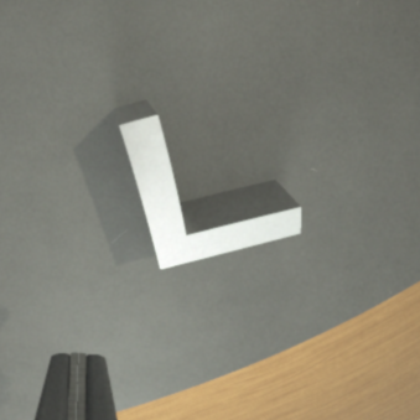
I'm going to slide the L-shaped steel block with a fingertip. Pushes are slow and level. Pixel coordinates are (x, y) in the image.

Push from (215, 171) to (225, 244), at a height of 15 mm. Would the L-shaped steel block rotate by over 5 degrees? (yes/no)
yes
